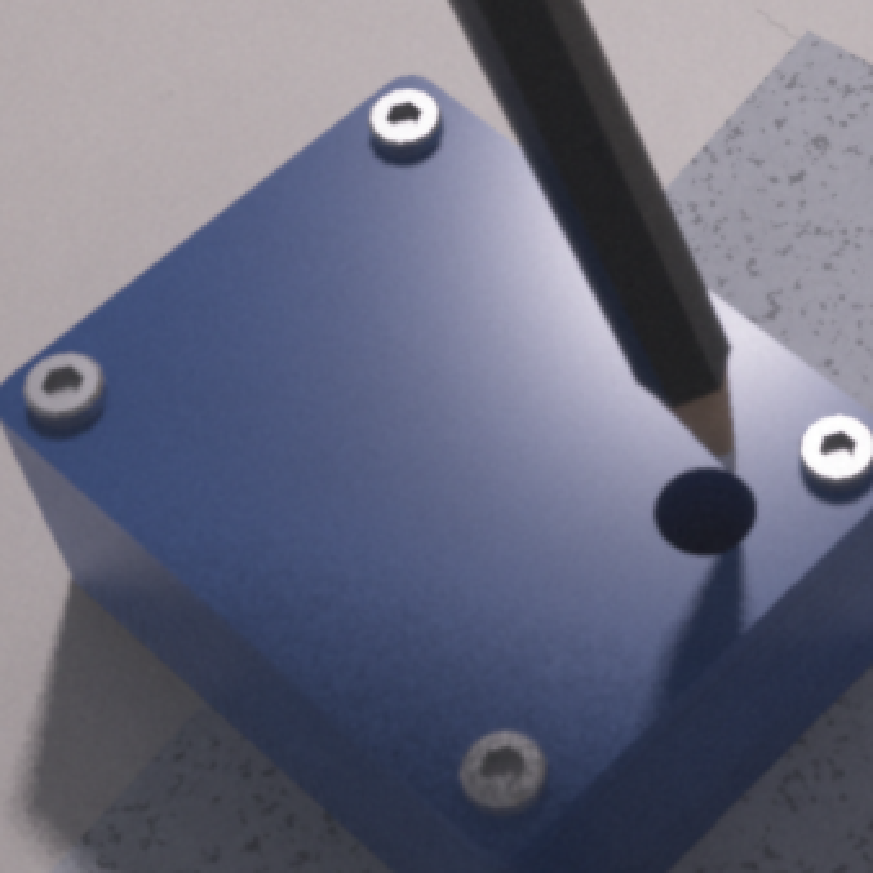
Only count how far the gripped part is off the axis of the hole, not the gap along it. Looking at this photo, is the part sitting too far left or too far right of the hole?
It's sitting too far right.
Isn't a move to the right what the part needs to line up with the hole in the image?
No
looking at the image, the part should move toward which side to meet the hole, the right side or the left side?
the left side
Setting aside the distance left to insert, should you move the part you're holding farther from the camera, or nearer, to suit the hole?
Nearer
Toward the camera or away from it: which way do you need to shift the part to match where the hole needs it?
Toward
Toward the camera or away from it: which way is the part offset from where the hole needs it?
Away
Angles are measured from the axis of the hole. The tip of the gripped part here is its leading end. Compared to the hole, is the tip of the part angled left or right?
Right.
